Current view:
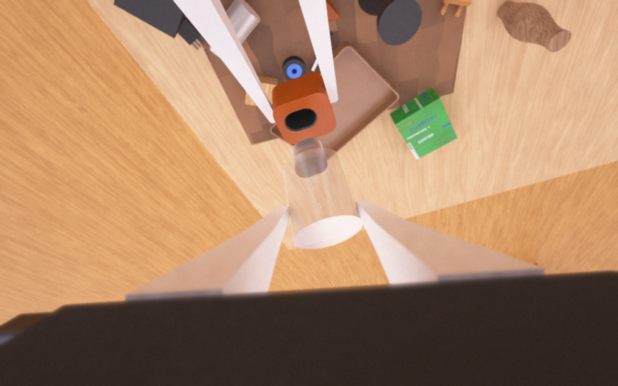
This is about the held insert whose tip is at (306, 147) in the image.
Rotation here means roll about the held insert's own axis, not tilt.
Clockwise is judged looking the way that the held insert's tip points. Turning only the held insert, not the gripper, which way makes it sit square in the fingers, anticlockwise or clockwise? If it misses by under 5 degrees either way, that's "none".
clockwise
